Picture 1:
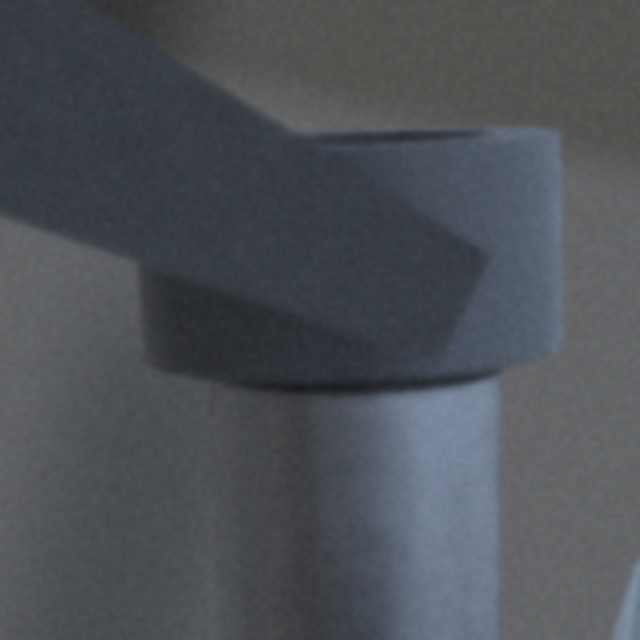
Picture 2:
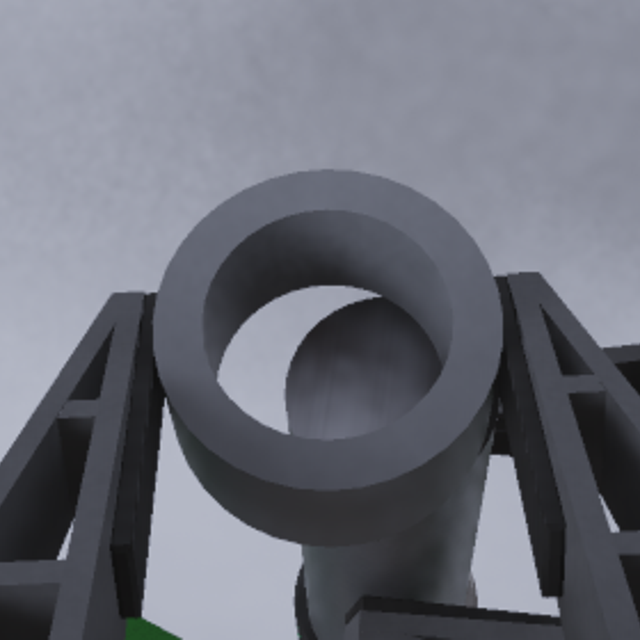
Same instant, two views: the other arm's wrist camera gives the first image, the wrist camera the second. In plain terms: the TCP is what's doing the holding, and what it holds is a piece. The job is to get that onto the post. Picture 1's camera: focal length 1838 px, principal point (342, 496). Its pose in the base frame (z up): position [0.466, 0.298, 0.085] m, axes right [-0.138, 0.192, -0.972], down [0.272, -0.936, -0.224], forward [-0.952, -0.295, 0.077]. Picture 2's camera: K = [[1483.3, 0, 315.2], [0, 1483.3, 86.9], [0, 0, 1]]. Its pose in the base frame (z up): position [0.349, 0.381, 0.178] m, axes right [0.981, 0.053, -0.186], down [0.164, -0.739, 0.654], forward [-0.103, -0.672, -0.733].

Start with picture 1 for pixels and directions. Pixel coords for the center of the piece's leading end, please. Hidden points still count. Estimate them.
(352, 349)
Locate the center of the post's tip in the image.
(355, 369)
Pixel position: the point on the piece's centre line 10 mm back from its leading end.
(346, 205)
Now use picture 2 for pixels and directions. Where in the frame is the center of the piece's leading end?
(330, 388)
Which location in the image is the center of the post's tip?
(391, 391)
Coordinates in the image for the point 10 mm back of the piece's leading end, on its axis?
(328, 342)
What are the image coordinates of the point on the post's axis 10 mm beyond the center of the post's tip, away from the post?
(393, 342)
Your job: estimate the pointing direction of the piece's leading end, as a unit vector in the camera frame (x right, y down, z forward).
[0.03, 0.57, 0.82]
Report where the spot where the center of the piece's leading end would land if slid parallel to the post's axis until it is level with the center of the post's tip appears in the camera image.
(330, 390)
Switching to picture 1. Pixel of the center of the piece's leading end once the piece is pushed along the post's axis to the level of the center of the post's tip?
(352, 356)
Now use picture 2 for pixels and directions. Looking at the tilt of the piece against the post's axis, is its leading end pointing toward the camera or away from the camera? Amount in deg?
away, 1 degree
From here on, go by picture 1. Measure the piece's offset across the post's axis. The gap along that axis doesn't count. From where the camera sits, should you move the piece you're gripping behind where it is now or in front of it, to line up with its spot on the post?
In front
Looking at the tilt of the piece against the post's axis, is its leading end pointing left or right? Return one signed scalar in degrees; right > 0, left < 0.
+1
